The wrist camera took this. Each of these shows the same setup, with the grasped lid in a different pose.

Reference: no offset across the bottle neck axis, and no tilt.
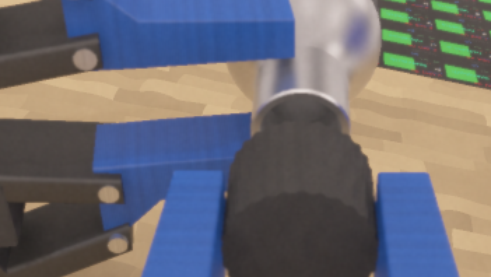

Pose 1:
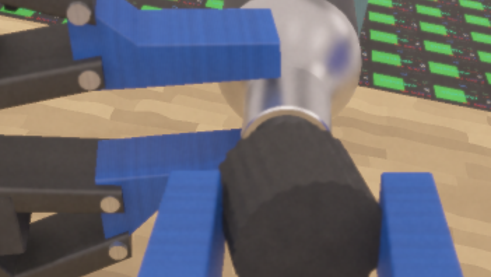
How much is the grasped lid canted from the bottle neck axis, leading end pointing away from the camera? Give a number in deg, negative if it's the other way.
4
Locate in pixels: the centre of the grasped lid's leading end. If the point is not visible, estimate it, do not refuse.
(283, 184)
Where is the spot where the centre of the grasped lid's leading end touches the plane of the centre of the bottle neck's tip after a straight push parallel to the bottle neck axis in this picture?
(284, 111)
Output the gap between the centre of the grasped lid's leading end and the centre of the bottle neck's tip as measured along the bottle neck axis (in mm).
27.0

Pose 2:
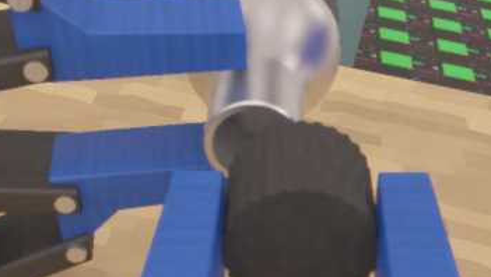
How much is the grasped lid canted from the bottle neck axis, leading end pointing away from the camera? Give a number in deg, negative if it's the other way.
1
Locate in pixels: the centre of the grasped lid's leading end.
(298, 181)
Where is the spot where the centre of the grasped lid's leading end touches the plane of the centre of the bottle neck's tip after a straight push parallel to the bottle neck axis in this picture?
(299, 139)
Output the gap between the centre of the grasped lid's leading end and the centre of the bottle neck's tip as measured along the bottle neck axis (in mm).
13.8

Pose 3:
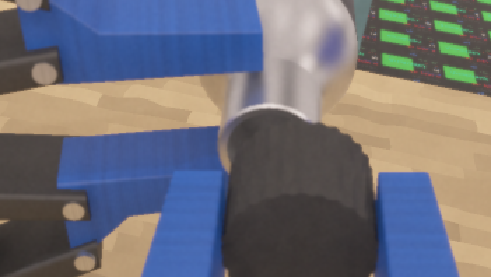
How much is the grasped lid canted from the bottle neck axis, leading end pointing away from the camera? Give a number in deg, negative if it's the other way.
-1
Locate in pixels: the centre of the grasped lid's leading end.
(300, 179)
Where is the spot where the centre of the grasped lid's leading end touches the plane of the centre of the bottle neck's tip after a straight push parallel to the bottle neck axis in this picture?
(300, 155)
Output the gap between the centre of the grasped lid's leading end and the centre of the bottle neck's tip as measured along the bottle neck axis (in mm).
8.1

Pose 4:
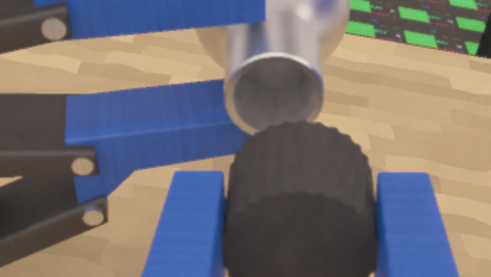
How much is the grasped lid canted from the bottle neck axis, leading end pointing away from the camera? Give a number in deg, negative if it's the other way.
2
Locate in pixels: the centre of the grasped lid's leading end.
(300, 180)
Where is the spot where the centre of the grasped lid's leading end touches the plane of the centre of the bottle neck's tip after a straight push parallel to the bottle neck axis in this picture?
(295, 120)
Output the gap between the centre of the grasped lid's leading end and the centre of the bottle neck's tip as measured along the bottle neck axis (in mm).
19.9

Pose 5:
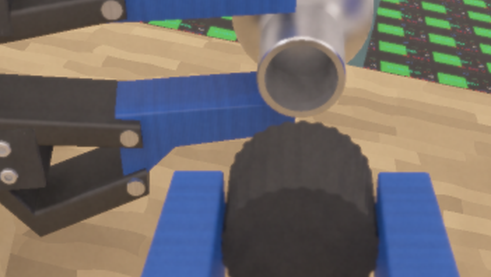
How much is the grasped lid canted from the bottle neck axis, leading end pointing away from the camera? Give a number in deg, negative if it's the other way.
0
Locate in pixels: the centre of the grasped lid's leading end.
(300, 182)
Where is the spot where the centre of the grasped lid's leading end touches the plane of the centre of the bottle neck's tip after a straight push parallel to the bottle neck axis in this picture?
(301, 79)
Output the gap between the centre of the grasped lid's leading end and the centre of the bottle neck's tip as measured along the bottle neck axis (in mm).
41.7

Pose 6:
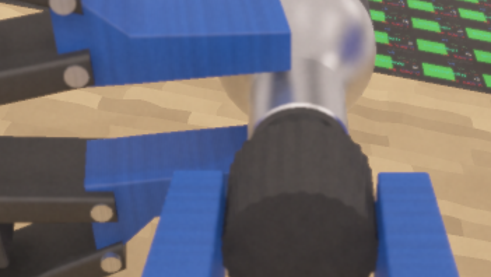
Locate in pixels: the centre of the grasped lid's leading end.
(300, 180)
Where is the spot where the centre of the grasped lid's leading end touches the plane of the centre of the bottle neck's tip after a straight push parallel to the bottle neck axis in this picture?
(298, 148)
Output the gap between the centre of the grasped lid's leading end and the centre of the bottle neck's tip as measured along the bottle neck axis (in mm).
10.4

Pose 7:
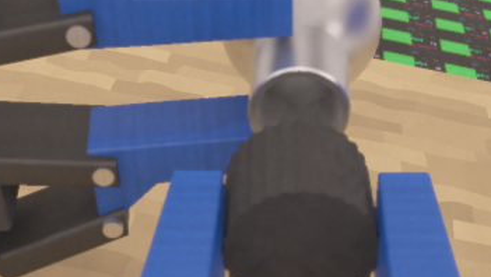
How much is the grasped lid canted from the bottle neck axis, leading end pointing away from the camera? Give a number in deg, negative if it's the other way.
0
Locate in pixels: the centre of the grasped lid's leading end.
(296, 180)
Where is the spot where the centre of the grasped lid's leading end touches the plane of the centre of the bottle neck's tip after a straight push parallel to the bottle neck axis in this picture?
(297, 136)
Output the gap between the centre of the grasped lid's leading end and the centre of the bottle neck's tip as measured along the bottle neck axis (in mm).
15.1
